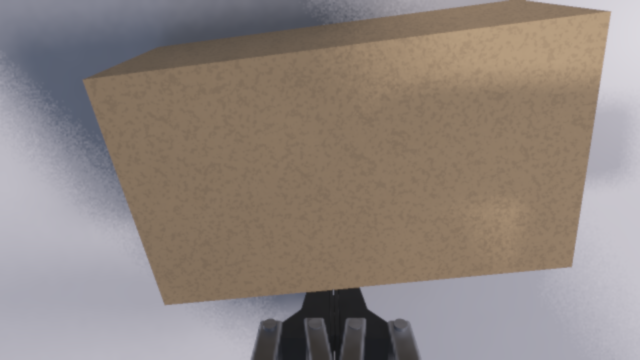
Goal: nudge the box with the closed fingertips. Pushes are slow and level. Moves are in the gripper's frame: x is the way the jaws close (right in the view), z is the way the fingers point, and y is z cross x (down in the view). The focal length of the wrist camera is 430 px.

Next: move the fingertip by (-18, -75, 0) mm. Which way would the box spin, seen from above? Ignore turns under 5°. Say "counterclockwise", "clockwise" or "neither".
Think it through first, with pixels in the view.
The push goes from (333, 300) to (277, 112).
In the view, it goes mostly up.
The center of mass is at (346, 147). Projected to the push's height, it's at (344, 133).
The push's line passes left of the center of mass.
Pushing up, left of the center of mass, turns it clockwise.
Answer: clockwise

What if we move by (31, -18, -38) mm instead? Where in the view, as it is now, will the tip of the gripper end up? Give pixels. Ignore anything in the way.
(445, 341)
